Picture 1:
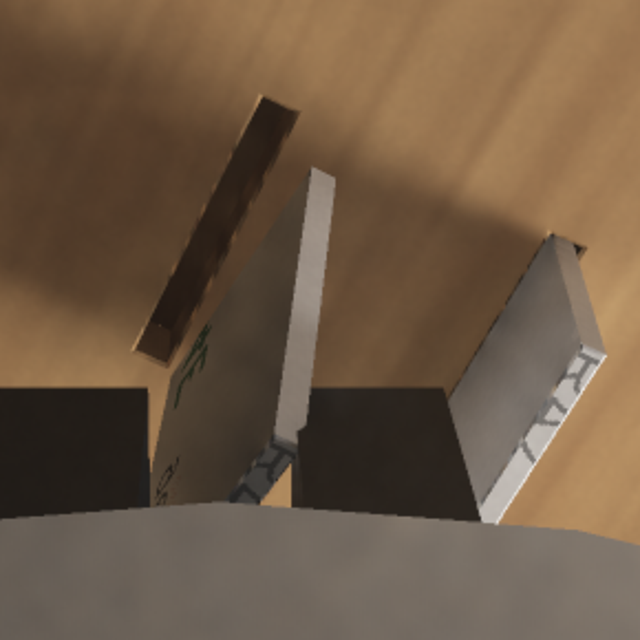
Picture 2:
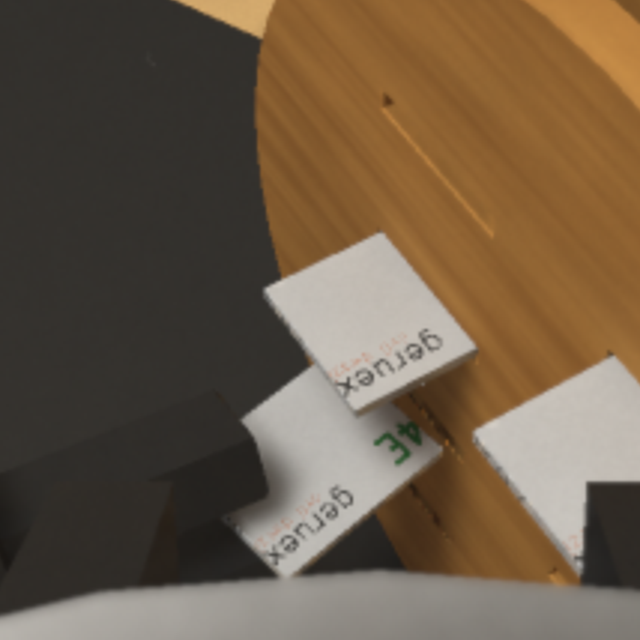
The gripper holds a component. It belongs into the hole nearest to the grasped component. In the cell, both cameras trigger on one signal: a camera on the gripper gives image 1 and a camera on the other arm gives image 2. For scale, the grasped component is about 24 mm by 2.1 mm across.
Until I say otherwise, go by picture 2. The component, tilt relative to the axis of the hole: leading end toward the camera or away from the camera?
away

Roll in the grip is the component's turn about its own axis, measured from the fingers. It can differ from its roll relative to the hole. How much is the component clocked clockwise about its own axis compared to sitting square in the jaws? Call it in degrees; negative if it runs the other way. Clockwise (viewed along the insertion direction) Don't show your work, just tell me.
28

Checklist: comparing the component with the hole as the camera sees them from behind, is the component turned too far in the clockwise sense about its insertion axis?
Yes

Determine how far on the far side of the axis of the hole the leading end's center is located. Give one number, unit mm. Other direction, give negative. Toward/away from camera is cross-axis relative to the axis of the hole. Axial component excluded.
-3.0

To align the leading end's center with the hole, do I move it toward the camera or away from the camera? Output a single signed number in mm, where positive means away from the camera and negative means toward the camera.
3.0

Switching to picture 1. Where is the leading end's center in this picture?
[249, 280]

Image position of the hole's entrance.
[212, 236]

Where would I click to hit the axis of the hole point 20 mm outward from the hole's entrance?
[199, 343]

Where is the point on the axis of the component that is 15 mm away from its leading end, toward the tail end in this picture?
[229, 398]

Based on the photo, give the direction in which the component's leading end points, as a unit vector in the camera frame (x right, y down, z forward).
[0.11, -0.65, 0.75]

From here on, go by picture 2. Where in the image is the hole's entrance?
[417, 399]

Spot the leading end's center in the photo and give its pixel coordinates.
[387, 402]

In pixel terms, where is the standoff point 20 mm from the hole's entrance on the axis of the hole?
[308, 457]

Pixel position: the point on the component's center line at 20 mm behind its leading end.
[291, 477]

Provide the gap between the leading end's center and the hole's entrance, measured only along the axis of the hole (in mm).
5.6 mm

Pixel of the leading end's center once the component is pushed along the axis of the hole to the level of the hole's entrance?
[418, 386]

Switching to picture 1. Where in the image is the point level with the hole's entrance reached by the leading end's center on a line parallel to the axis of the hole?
[251, 253]

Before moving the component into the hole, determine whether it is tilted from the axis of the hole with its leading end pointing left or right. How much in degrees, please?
right, 3 deg

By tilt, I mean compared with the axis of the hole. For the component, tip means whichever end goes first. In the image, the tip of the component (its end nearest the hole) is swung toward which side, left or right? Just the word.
right
